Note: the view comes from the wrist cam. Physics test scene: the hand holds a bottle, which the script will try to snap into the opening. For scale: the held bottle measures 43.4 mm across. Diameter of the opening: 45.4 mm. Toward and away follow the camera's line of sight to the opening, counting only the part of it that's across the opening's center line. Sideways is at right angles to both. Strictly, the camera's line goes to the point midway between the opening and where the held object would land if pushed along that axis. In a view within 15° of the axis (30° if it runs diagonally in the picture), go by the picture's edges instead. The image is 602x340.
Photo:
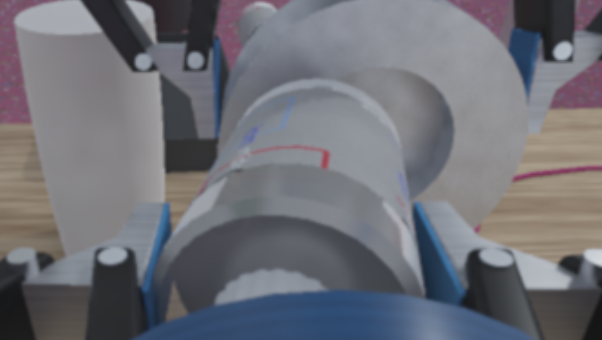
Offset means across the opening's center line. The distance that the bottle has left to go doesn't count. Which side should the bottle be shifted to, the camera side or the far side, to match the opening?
The far side, 11 mm.
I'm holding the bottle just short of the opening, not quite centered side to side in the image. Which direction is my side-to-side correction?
Rightward.
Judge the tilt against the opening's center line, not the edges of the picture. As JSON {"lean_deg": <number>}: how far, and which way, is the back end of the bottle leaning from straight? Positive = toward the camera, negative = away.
{"lean_deg": 7}
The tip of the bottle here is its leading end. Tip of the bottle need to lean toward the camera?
Yes
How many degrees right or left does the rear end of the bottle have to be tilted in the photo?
8° right.
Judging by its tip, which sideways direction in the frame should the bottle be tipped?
Left
